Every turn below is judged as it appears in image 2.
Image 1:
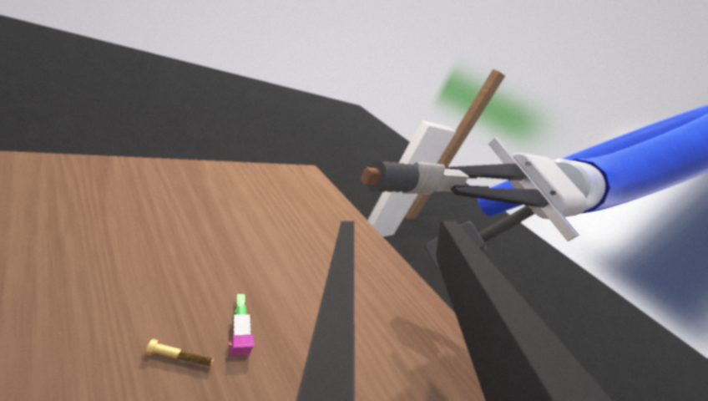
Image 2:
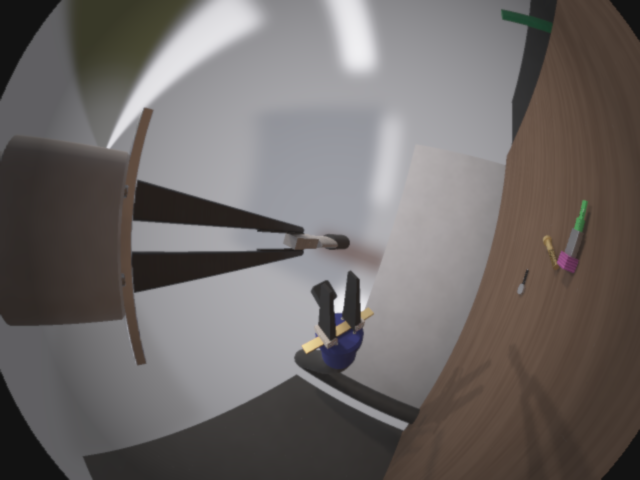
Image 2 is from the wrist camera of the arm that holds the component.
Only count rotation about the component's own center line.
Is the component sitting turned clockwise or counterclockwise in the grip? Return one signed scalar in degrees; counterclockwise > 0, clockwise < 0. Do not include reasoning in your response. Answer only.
-18.3
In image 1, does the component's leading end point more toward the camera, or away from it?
Toward
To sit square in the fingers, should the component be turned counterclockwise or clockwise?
Counterclockwise
